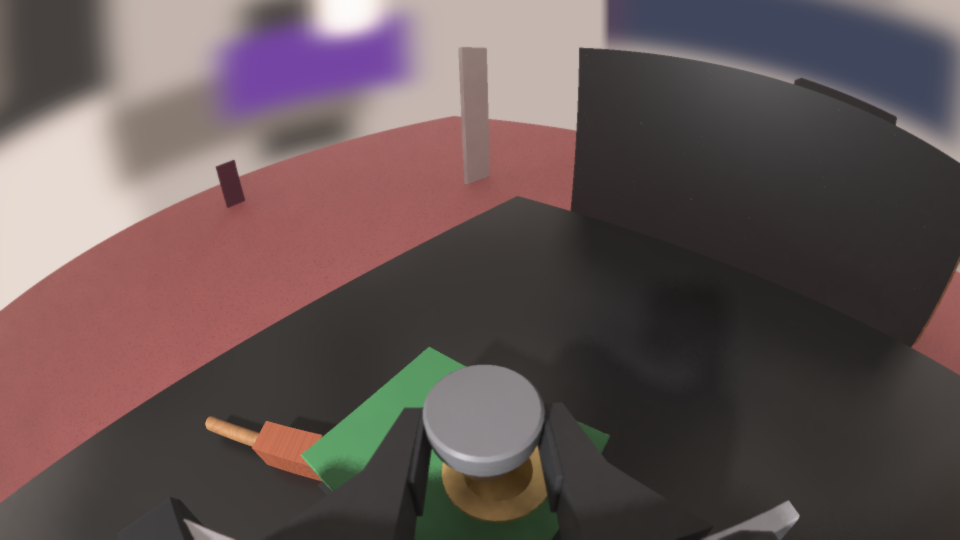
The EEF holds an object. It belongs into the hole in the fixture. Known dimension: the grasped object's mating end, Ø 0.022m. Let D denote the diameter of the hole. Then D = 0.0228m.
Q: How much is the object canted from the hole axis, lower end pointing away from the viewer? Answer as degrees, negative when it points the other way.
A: 0.0
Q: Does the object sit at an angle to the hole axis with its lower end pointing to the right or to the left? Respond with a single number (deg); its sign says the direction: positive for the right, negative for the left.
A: 0.0
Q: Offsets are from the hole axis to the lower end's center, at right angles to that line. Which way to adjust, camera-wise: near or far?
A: Near.
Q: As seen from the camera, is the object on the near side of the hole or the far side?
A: far
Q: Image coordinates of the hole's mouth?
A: [497, 469]
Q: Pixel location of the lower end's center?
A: [484, 455]
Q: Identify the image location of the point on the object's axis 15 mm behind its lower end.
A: [484, 431]
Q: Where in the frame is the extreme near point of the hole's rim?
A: [498, 501]
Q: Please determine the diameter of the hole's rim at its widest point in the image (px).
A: 70 px
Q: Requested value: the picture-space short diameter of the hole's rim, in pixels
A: 60 px
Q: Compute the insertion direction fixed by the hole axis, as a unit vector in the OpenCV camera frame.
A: [0.03, 0.84, 0.54]
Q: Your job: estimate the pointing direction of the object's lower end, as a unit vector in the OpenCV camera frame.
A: [0.03, 0.84, 0.54]
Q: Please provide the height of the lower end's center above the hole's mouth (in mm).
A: 8.3 mm
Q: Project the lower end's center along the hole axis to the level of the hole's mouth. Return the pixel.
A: [485, 465]
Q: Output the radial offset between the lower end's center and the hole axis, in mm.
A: 4.3 mm
